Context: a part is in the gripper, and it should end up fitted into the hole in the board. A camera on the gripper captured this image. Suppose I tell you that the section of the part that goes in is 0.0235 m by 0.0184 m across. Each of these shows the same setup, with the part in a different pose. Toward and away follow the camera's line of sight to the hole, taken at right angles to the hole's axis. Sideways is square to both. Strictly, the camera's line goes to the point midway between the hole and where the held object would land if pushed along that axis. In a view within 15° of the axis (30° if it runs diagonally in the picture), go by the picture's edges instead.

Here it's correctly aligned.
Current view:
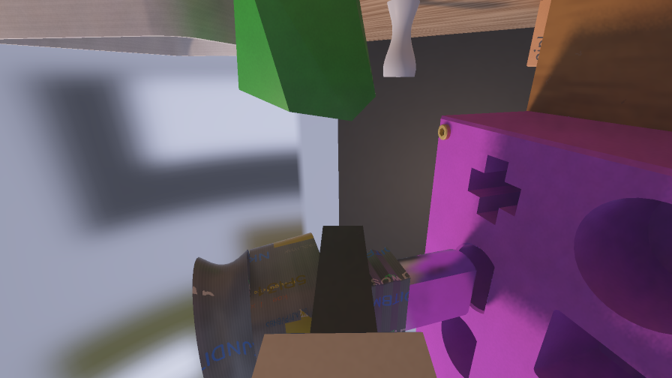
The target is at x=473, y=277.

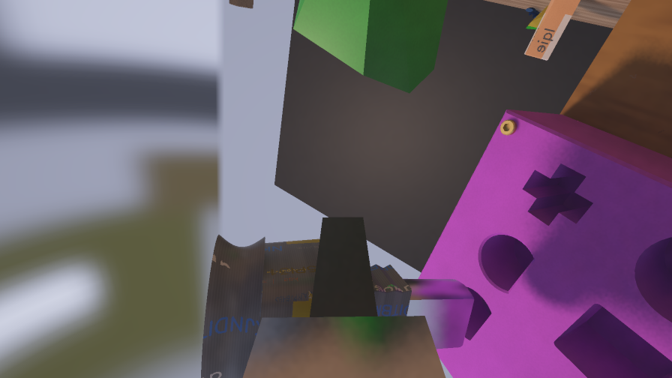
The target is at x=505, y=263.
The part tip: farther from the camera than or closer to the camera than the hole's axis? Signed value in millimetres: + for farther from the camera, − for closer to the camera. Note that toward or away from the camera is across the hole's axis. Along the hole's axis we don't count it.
6.3
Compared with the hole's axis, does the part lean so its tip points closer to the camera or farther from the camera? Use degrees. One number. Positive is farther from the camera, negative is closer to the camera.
-6
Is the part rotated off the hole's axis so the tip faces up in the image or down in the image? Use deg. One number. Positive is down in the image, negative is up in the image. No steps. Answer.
15
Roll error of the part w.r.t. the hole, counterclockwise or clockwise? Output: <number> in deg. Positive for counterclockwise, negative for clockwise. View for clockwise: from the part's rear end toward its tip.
21
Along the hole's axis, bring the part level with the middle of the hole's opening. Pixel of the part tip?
x=506, y=291

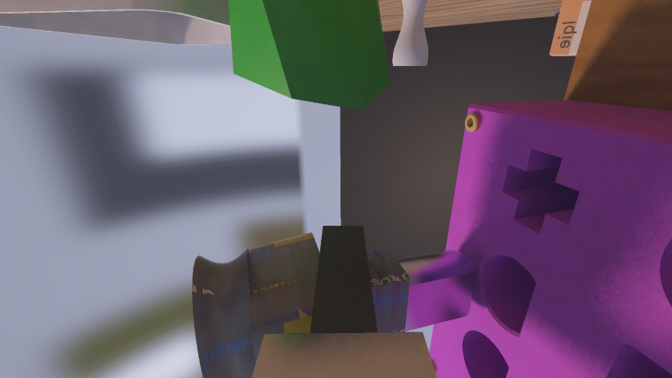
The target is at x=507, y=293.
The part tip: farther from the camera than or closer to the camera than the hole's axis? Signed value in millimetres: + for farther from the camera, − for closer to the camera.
14.6
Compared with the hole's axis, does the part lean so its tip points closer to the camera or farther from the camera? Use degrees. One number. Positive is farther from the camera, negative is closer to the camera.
0
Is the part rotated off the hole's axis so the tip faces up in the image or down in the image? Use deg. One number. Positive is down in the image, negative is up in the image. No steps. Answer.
0
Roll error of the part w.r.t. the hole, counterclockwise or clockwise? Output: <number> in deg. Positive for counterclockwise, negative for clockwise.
1
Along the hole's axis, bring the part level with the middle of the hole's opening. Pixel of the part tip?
x=472, y=279

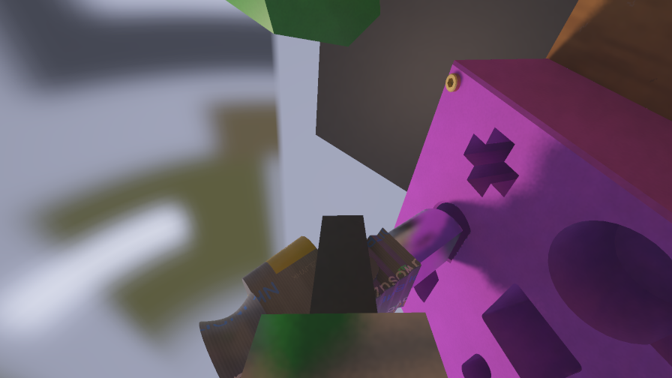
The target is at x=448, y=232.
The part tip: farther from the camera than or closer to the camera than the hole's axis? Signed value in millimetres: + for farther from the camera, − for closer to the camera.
-0.3
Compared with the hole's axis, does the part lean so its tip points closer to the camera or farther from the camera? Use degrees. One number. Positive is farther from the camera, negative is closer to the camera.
8
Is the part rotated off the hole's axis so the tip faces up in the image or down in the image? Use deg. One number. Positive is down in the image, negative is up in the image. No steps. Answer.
-18
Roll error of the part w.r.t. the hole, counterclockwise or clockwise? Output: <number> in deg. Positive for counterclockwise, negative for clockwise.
1
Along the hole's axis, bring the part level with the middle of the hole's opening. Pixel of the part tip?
x=449, y=232

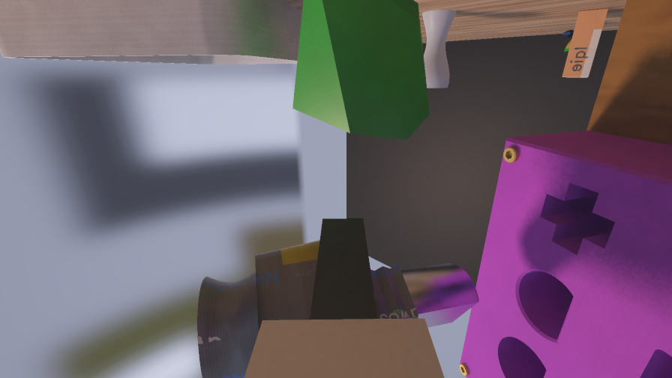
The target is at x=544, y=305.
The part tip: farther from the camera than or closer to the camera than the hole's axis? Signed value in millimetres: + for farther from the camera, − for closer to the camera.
7.6
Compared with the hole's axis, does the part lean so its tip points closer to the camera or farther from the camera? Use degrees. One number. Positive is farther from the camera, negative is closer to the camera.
3
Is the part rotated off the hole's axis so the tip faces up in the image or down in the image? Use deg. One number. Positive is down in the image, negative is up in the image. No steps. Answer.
2
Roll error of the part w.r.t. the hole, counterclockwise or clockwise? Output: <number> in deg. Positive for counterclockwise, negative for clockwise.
-27
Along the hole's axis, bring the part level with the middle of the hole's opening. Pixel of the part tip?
x=516, y=280

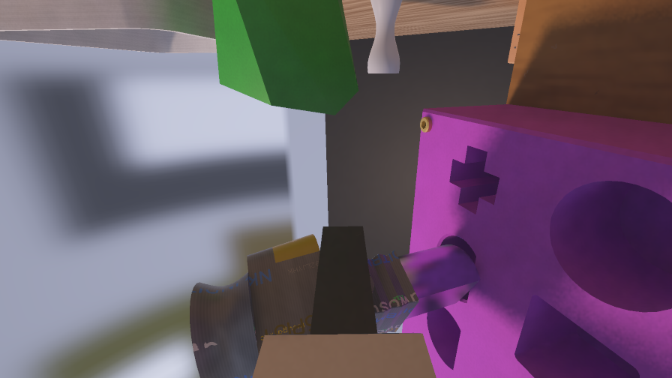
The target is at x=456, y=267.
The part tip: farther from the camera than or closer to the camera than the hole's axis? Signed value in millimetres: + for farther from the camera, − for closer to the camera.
-0.8
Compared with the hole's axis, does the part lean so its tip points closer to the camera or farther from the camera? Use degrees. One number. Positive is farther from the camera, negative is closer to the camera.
-1
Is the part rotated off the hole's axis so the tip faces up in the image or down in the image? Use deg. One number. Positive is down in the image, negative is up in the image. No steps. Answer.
-1
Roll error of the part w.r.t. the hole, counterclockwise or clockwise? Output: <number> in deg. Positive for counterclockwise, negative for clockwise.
-26
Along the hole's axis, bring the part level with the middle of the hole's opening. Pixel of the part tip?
x=460, y=274

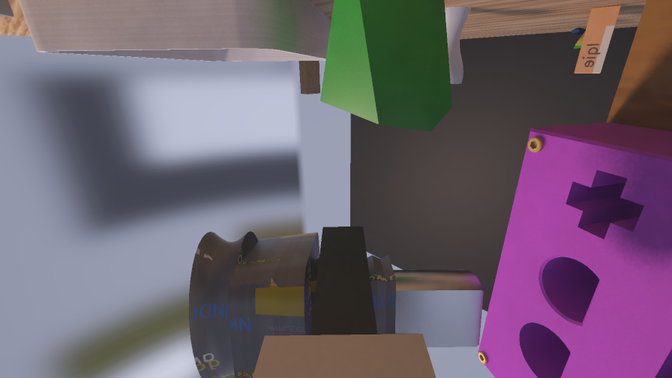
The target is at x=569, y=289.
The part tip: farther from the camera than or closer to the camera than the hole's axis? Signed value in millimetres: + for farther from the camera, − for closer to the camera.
-4.3
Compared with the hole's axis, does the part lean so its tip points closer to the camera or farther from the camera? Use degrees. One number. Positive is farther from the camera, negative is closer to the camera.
-12
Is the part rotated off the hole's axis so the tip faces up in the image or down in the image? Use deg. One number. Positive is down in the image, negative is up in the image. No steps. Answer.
13
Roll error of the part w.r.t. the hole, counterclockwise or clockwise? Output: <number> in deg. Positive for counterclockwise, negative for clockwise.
12
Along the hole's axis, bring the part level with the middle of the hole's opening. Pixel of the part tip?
x=575, y=279

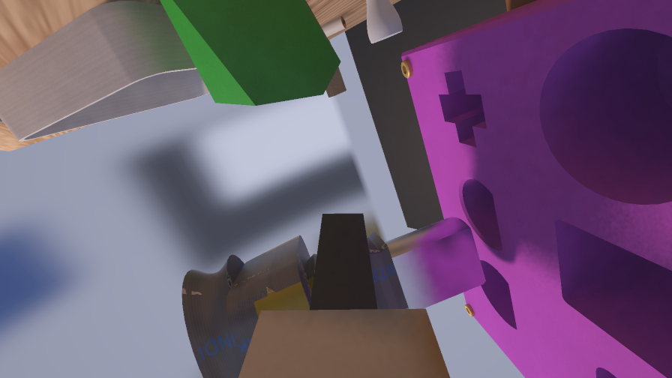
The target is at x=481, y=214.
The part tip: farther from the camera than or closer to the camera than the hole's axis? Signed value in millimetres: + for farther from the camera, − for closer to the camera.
5.0
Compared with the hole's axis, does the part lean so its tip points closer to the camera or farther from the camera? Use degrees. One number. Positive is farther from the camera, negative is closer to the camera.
2
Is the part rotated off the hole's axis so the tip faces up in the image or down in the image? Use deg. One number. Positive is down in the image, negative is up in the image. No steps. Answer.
2
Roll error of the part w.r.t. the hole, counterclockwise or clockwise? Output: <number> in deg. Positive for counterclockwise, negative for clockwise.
12
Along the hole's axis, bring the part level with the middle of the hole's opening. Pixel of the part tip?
x=488, y=239
